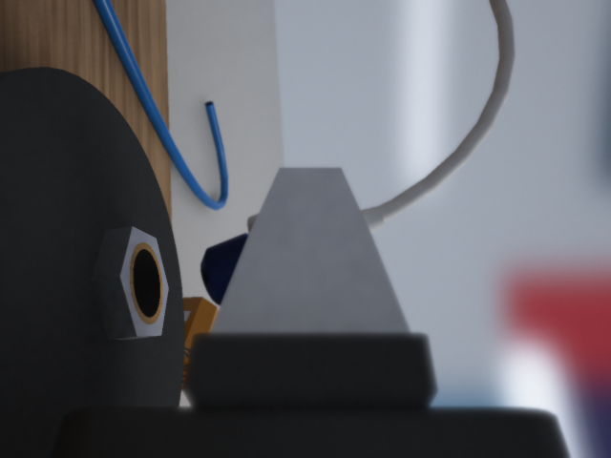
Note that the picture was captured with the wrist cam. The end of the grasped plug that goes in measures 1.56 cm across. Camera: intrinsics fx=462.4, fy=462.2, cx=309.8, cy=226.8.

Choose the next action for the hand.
Swing the grasped plug's rear end 14° down in the image and 4° away from the camera, pivoting on its tip. Move the grasped plug 1.9 mm up in the image and 1.2 mm away from the camera. Then push it straight in.
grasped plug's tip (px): [211, 282]
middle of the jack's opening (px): [147, 283]
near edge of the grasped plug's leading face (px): [203, 284]
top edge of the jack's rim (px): [144, 249]
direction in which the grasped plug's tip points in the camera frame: [-0.93, 0.37, 0.07]
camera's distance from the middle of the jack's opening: 11.6 cm
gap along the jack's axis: 15.4 mm
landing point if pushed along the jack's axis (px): [146, 291]
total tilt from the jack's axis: 14°
